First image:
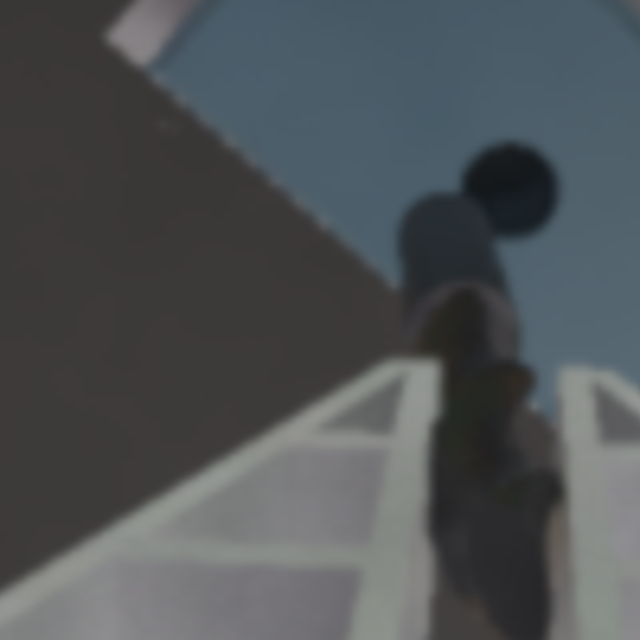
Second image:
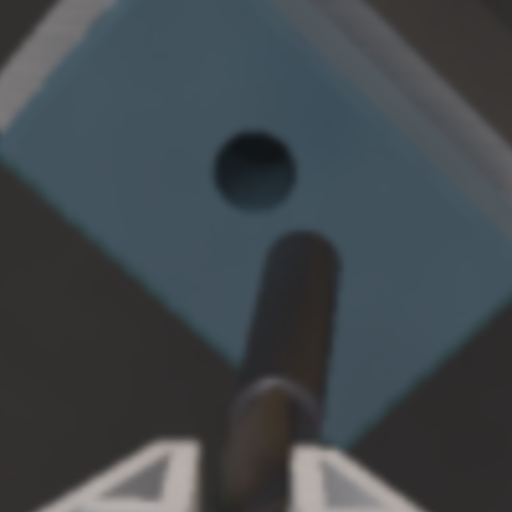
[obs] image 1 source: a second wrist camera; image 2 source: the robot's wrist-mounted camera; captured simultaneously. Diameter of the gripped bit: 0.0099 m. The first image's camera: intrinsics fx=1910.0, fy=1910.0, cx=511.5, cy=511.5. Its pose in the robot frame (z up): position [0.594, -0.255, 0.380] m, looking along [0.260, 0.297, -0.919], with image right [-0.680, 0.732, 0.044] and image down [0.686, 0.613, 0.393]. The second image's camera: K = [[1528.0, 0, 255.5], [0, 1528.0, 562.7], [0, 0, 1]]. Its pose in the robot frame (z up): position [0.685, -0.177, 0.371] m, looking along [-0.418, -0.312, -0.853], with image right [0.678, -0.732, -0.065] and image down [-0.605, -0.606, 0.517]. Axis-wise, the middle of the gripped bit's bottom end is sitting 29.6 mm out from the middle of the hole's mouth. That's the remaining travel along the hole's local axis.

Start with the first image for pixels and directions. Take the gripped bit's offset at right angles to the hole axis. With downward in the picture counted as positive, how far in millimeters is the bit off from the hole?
-2.6 mm
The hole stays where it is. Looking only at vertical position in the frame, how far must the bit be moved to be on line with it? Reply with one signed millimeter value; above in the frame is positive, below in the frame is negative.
-2.6 mm
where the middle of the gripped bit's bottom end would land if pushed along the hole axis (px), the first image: [441, 171]
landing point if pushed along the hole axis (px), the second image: [311, 191]
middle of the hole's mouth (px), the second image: [254, 172]
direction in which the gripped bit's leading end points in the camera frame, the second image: [0.09, -0.56, 0.82]
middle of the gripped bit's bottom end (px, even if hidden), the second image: [303, 263]
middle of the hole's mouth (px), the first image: [509, 192]
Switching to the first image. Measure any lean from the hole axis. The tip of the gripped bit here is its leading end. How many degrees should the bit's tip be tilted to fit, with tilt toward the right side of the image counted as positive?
2°
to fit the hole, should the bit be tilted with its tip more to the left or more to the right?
right
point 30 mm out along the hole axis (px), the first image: [522, 260]
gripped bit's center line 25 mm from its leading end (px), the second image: [288, 350]
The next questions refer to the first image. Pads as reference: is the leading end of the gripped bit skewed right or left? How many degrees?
5 degrees left
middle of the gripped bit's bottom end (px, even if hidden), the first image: [444, 236]
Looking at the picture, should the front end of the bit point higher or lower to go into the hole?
higher
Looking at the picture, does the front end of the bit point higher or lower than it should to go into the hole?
lower
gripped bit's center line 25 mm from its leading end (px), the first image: [455, 293]
